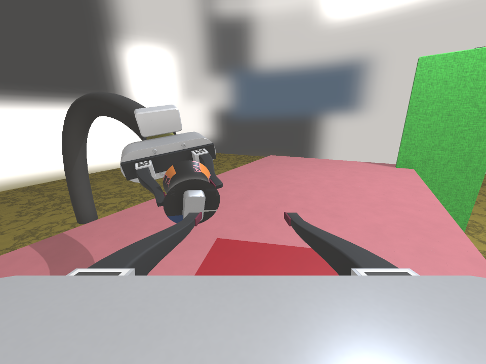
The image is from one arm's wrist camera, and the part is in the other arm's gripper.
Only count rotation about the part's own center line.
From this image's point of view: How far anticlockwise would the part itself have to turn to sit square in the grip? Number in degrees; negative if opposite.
14
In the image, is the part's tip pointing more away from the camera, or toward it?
toward
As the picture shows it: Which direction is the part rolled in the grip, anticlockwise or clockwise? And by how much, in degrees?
14° clockwise
